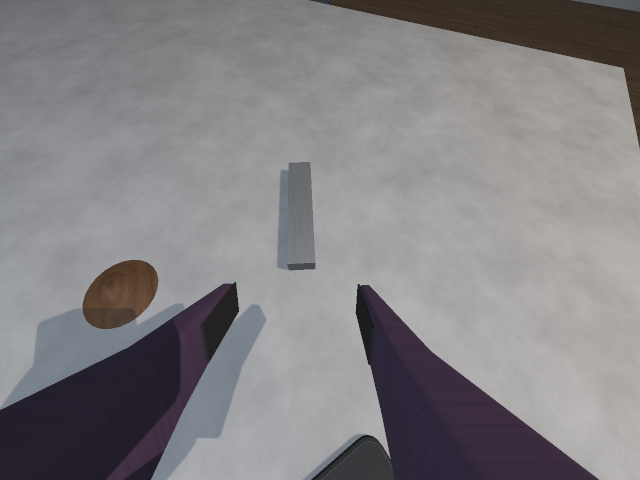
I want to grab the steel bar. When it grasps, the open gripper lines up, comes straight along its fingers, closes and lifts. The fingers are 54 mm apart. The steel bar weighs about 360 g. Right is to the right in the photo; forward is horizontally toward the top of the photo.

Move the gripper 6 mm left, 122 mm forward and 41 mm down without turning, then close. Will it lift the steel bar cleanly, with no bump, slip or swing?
No
